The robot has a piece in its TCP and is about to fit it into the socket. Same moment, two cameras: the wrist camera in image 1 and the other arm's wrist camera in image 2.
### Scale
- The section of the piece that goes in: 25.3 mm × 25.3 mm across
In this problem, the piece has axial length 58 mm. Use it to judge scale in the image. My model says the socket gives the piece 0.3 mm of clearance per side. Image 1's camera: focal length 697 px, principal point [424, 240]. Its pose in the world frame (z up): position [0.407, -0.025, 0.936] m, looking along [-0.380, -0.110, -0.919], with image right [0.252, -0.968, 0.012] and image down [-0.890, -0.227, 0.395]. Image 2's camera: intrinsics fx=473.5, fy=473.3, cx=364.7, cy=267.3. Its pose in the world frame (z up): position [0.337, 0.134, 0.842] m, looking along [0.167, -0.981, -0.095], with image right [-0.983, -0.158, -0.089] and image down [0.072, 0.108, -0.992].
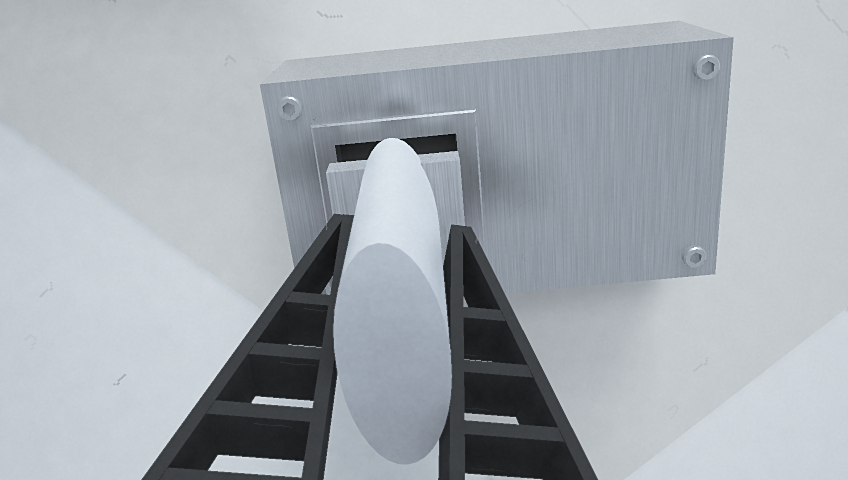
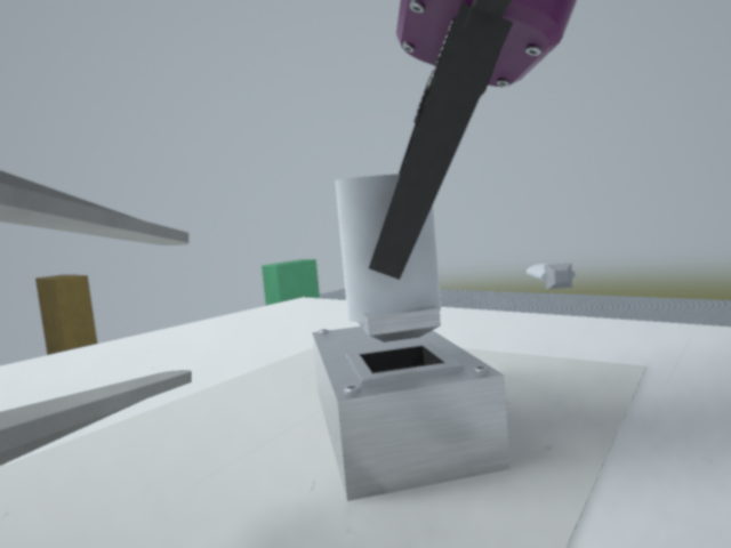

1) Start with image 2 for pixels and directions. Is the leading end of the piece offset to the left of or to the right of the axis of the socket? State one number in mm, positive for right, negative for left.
-0.3
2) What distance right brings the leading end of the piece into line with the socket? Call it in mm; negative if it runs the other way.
0.3
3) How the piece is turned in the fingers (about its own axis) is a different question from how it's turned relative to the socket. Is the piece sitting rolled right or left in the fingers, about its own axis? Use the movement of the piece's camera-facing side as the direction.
Right
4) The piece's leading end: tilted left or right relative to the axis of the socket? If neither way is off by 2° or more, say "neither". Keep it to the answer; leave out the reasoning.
neither
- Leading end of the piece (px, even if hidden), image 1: [400, 208]
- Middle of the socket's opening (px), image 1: [401, 196]
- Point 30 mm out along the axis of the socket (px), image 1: [399, 252]
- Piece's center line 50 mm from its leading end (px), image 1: [395, 332]
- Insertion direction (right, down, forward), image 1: [-0.01, -0.40, 0.92]
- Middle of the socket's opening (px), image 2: [399, 358]
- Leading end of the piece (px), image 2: [397, 336]
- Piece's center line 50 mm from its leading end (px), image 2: [385, 198]
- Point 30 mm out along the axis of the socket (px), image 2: [392, 277]
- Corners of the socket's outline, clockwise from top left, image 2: [358, 354], [422, 345], [445, 363], [372, 373]
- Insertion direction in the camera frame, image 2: [0.09, 0.99, 0.10]
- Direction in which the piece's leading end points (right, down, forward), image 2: [0.09, 0.99, 0.09]
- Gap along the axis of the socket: 8.4 mm
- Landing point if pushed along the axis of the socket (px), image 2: [398, 358]
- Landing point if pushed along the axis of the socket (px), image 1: [401, 195]
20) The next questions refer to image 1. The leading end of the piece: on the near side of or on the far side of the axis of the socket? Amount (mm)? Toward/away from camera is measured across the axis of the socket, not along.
Near side, 0.3 mm
